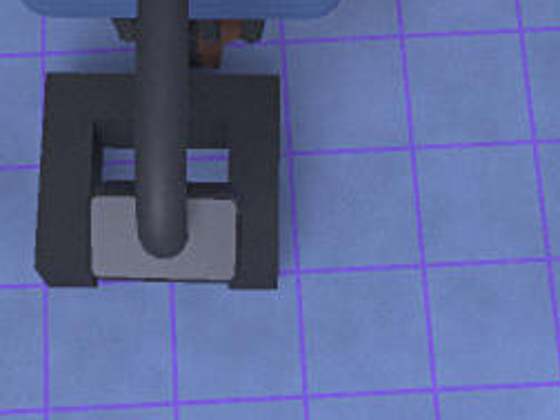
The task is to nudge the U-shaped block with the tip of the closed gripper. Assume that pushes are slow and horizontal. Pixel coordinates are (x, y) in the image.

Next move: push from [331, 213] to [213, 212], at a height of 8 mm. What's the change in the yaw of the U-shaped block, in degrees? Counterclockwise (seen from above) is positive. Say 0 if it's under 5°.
-12

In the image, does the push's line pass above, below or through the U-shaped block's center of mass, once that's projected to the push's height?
Below it

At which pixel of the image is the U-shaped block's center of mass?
[163, 164]

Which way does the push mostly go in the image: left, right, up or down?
left
